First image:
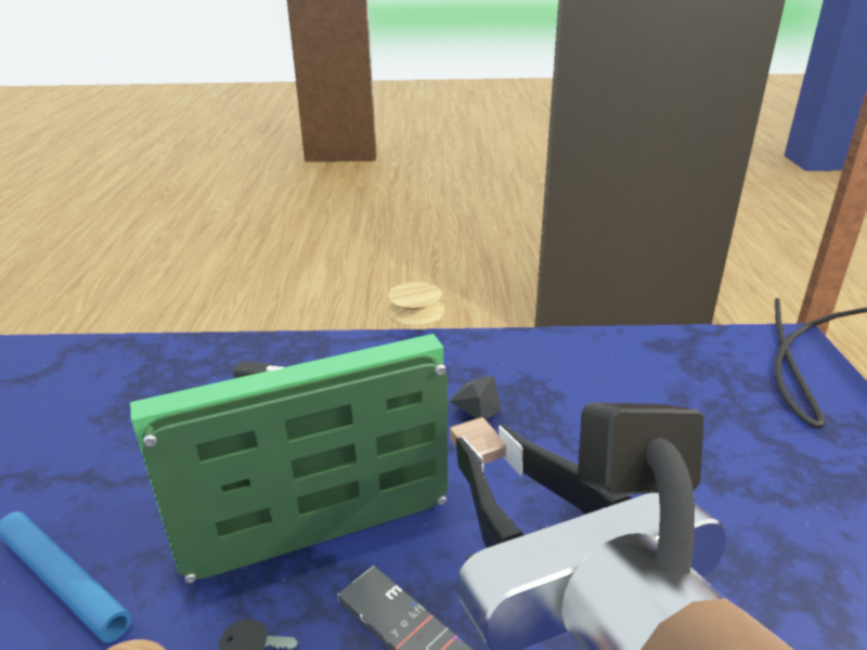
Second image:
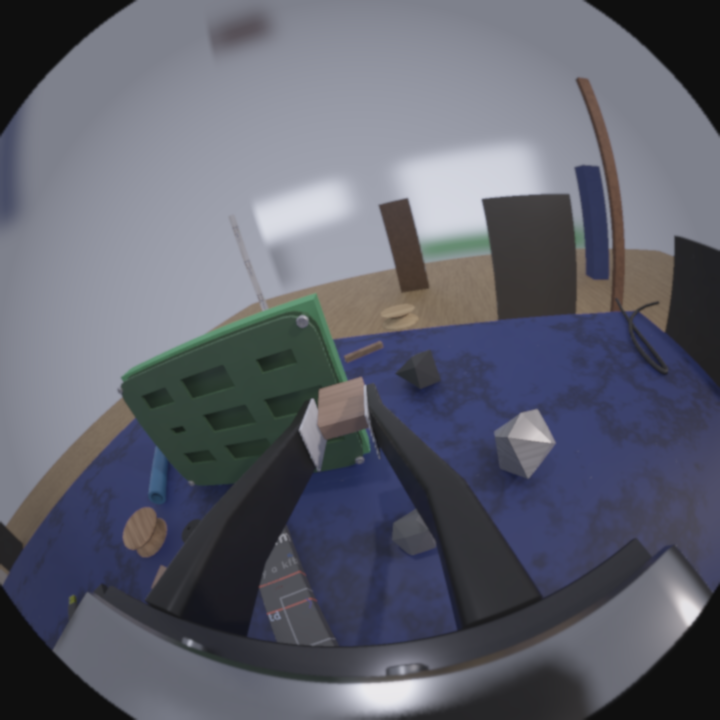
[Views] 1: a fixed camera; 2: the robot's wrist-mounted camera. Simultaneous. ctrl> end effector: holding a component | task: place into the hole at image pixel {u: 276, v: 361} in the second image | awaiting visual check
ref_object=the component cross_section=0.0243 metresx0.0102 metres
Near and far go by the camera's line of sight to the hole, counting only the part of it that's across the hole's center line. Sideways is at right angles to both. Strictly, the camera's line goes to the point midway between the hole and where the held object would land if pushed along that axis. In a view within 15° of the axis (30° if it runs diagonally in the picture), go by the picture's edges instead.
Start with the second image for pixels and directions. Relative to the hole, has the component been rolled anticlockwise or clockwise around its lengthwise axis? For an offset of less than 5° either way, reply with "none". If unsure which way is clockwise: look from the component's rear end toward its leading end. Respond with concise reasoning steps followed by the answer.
Across its leading end, its midline runs from [323, 395] to [362, 383]
Matched to the hole, that would run from [323, 395] to [362, 383]
So it's rolled about 0°
Answer: none
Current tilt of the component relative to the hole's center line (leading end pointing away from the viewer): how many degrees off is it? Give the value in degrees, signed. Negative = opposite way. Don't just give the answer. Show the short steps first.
Leading end at [342, 389]
30 mm back along its center line: [345, 423]
If it were straight, that would be at [343, 425]
The difference has a component of 2.8 px toward the viewer
At about 1.68 px/mm, that's 2.8 / 1.68 = 1.7 mm
Its rear end leans asin(1.7 / 30) = 3° that way, so its leading end points away from the viewer
Answer: 3
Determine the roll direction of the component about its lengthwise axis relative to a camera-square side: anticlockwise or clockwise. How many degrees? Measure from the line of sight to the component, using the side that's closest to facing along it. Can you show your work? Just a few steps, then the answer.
Across its leading end, its midline runs from [323, 395] to [362, 383]
Square to the camera, that would run from [322, 391] to [363, 388]
So it's rolled about 14° anticlockwise
Answer: anticlockwise, 14°
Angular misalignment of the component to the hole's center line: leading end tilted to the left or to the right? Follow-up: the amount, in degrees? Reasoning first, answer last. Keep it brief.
Leading end at [342, 389]
30 mm back along its center line: [345, 423]
If it were straight, that would be at [343, 425]
The difference has a component of 1.9 px to the right
At about 2.16 px/mm, that's 1.9 / 2.16 = 0.9 mm
Its rear end leans asin(0.9 / 30) = 2° that way, so its leading end points to the left
Answer: left, 2°
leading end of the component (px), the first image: [465, 427]
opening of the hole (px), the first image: [404, 401]
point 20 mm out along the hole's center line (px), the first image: [415, 419]
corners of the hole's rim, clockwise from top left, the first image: [386, 399], [422, 390], [422, 403], [387, 412]
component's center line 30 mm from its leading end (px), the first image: [488, 454]
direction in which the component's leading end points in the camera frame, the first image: [-0.42, -0.44, 0.79]
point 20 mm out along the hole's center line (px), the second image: [268, 378]
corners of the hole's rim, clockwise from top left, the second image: [255, 359], [291, 348], [297, 363], [262, 374]
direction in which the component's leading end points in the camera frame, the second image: [-0.10, -0.41, 0.91]
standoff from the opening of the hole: 16.6 mm
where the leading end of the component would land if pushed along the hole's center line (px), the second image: [343, 374]
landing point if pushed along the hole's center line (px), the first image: [455, 413]
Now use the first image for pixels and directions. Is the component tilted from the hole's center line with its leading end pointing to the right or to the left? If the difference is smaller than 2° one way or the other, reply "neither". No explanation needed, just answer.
left
